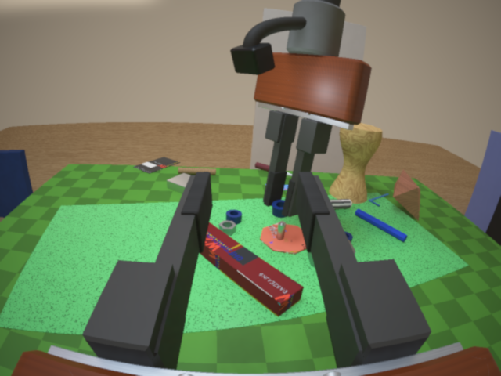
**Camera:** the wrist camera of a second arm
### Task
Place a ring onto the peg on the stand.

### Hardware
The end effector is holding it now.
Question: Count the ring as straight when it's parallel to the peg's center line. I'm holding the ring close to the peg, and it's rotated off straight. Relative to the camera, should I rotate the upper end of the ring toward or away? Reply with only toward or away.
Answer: away
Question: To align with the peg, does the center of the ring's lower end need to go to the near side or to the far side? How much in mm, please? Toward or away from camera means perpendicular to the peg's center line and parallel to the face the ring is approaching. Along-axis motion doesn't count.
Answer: Hard to tell from this view: probably between 8.0 mm to the near side and 2.0 mm to the far side. I'd look again from closer, or from another side.
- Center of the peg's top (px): (282, 222)
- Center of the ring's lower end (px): (281, 212)
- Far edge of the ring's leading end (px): (281, 207)
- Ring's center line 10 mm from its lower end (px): (281, 205)
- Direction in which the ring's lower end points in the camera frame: [0.04, 0.87, 0.49]
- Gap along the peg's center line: 10.4 mm
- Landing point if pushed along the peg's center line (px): (279, 220)
